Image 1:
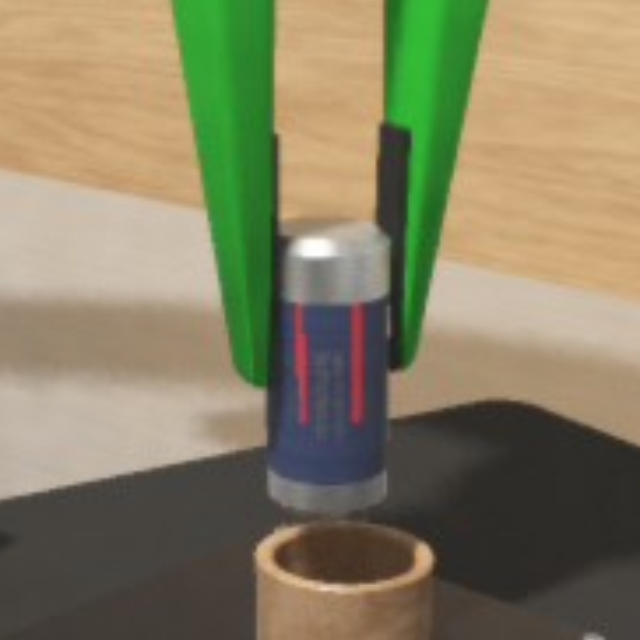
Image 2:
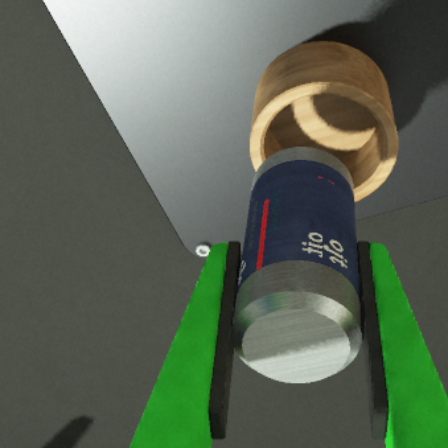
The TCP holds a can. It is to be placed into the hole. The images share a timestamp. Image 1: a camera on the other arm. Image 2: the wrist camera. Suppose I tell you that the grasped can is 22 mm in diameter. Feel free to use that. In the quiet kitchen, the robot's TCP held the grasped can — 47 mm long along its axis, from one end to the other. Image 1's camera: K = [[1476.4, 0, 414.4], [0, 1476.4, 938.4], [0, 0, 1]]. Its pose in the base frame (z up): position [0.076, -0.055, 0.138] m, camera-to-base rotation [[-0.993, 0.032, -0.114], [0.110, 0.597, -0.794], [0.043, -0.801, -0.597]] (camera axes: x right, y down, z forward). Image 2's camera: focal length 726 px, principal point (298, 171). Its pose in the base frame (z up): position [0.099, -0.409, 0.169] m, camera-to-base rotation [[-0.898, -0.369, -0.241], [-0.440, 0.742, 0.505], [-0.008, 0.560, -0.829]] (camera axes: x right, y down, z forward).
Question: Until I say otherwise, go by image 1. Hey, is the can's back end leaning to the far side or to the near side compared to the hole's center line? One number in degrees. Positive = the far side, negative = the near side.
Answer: -1.0

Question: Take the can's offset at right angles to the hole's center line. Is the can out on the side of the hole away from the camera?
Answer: No

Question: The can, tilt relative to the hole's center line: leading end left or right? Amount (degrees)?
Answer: Right, 0.9°

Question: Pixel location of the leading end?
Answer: (327, 500)

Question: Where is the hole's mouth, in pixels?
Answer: (344, 553)

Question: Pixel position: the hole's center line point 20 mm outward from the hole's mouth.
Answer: (346, 451)

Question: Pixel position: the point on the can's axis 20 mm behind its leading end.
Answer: (326, 392)

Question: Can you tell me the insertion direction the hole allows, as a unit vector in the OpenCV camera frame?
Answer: [-0.04, 0.80, 0.60]

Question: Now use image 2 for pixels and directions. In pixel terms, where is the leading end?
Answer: (303, 184)

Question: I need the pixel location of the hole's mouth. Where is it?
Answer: (323, 149)

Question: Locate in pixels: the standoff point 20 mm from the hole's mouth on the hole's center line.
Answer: (325, 200)

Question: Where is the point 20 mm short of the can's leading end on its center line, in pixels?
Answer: (300, 242)

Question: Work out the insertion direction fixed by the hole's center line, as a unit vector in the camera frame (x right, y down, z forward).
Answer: [0.01, -0.56, 0.83]

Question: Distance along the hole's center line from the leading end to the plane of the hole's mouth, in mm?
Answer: 11.9 mm

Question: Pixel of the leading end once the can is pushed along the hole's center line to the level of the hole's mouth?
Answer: (303, 154)

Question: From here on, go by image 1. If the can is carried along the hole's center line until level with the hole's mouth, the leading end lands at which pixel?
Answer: (327, 560)
